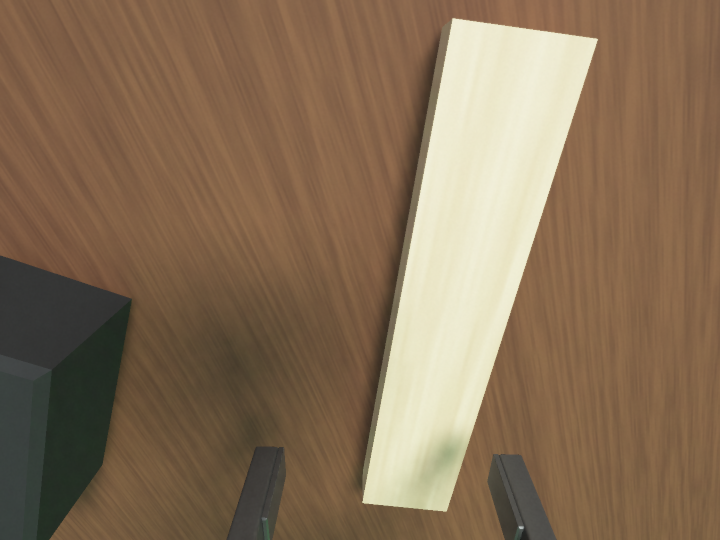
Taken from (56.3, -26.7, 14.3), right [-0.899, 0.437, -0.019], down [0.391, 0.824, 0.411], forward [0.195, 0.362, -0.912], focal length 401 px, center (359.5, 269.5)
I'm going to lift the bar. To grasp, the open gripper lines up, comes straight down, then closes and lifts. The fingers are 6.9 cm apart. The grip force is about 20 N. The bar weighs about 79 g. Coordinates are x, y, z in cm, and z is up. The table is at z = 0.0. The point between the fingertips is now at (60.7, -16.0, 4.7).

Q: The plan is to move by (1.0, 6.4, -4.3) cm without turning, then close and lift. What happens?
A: It's held firmly, and lifts cleanly.
